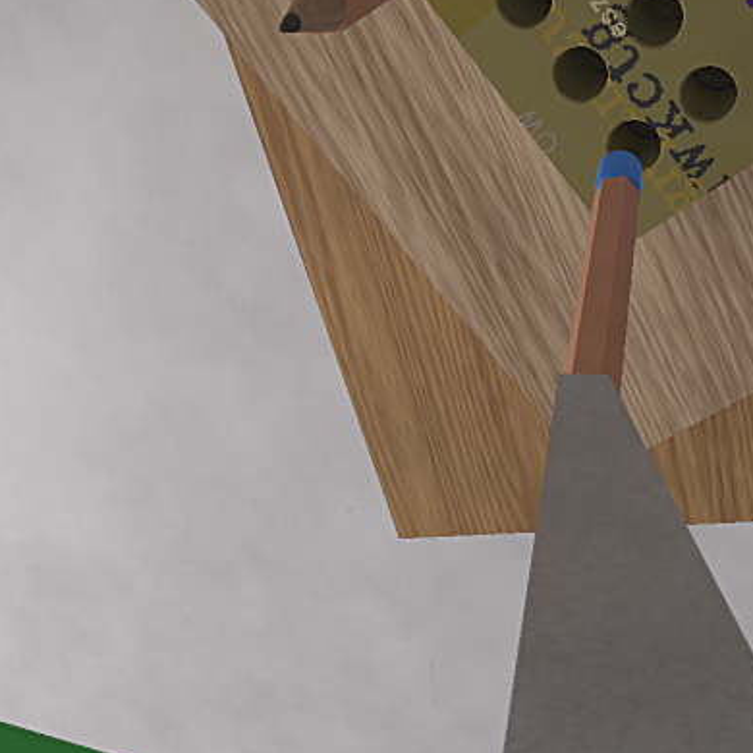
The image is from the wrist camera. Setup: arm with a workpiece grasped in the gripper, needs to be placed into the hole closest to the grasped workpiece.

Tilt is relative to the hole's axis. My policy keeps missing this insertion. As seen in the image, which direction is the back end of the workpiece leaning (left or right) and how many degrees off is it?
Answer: Right, 7 degrees

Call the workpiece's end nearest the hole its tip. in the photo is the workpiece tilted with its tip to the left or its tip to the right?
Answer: left

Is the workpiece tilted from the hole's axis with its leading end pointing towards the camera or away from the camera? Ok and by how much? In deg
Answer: 2° towards

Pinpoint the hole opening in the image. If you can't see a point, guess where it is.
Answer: [634, 146]

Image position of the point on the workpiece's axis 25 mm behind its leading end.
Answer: [612, 228]

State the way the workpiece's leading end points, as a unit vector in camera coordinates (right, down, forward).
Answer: [0.15, -0.59, 0.79]

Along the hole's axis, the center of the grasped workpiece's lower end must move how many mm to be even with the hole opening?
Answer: 13.6 mm

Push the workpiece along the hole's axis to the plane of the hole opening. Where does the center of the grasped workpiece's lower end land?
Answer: [630, 146]

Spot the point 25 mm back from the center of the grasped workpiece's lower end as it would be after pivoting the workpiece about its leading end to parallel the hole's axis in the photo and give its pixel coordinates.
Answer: [598, 217]
